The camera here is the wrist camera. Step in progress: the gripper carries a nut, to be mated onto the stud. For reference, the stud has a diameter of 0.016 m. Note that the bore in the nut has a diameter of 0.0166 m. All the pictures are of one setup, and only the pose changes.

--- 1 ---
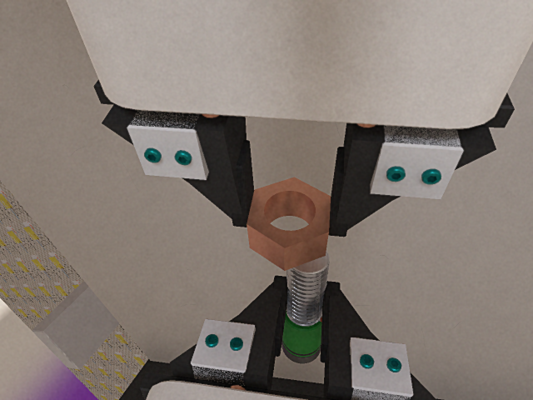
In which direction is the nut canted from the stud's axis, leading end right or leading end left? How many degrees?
0°
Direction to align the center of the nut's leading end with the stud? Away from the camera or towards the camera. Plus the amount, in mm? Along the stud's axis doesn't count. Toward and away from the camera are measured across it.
0 mm
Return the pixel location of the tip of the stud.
[308, 256]
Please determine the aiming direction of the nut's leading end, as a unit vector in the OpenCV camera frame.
[0.04, 0.65, 0.76]

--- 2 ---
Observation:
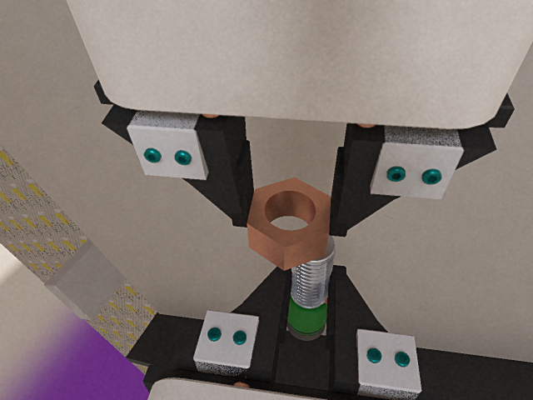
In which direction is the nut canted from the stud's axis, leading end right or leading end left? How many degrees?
left, 1°
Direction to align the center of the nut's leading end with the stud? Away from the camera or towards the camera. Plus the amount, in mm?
towards, 1 mm
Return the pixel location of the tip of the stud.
[313, 242]
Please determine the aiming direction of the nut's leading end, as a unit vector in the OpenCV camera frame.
[0.02, 0.66, 0.75]

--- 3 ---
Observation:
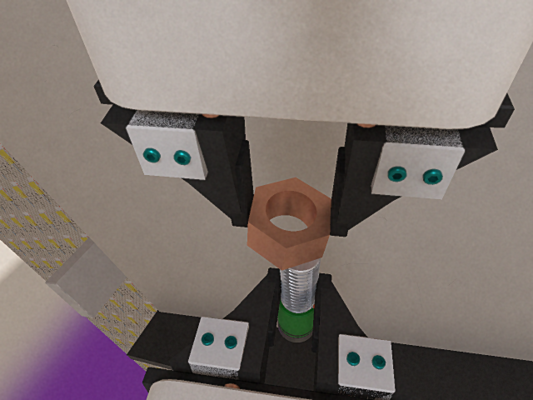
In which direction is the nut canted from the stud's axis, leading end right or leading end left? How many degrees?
left, 6°
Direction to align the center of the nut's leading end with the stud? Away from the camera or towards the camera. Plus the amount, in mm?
away, 1 mm
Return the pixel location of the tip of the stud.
[300, 253]
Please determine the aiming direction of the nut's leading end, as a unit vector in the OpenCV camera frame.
[-0.07, 0.64, 0.77]

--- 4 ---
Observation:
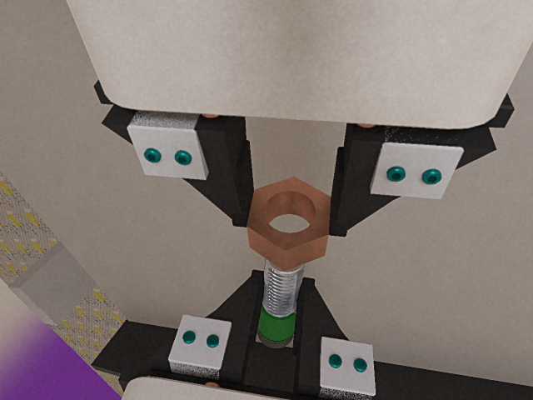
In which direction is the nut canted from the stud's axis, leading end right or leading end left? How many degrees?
right, 3°
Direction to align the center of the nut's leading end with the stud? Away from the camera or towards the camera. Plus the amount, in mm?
0 mm
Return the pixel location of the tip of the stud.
[285, 255]
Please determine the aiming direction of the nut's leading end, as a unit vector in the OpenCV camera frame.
[0.03, 0.61, 0.80]

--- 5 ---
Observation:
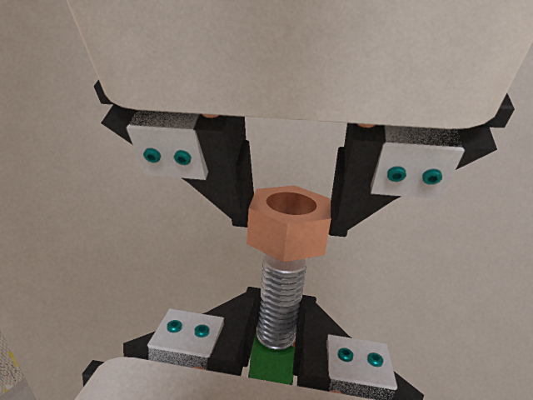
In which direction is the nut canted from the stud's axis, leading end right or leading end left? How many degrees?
0°
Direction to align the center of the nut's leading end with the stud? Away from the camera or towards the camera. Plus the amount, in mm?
0 mm
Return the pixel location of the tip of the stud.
[285, 258]
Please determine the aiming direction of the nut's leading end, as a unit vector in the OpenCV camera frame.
[-0.08, 0.90, 0.44]
